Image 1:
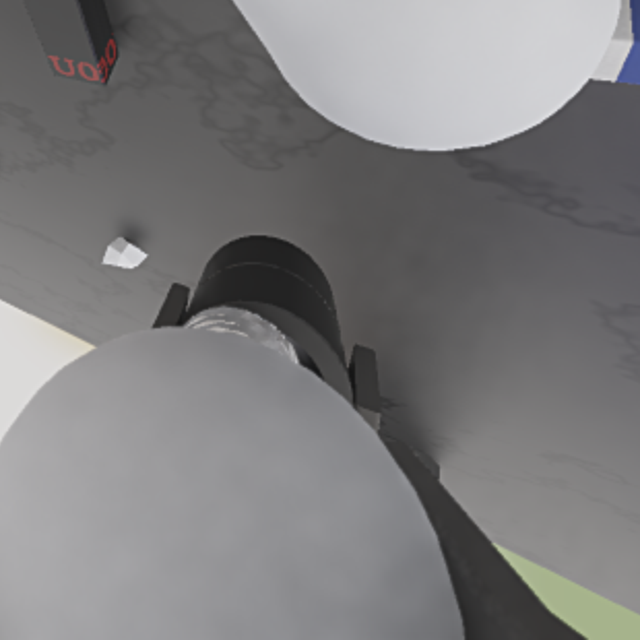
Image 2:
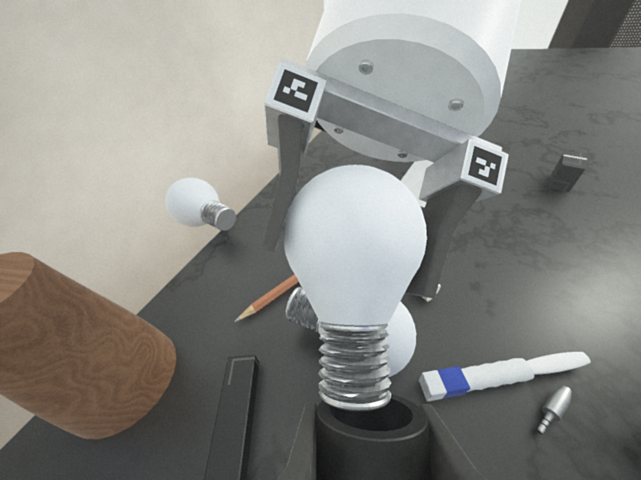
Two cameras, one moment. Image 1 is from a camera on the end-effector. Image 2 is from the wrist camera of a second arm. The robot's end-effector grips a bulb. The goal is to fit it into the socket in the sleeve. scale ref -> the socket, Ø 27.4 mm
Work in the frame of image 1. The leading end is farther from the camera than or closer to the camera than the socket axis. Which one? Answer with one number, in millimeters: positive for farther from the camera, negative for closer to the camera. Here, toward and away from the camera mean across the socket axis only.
-4.6
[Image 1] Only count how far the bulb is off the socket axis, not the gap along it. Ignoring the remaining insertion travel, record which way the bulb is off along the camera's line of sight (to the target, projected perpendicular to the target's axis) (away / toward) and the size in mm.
Toward, 4.6 mm
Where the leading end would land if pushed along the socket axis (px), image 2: [354, 403]
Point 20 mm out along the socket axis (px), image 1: [250, 449]
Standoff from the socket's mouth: 2.5 mm
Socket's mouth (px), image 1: [255, 395]
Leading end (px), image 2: [354, 396]
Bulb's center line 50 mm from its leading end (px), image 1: [204, 537]
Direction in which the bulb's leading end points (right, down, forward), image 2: [-0.01, 0.98, -0.19]
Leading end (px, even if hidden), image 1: [234, 370]
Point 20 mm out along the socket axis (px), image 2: [368, 347]
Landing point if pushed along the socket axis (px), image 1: [234, 365]
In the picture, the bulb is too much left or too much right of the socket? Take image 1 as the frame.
Too much left
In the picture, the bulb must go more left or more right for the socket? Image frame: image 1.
More right
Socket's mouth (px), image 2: [370, 409]
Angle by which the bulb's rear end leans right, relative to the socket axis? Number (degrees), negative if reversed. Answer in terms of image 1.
0
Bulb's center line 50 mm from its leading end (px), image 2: [352, 256]
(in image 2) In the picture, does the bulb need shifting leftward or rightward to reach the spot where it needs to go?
It needs shifting rightward.
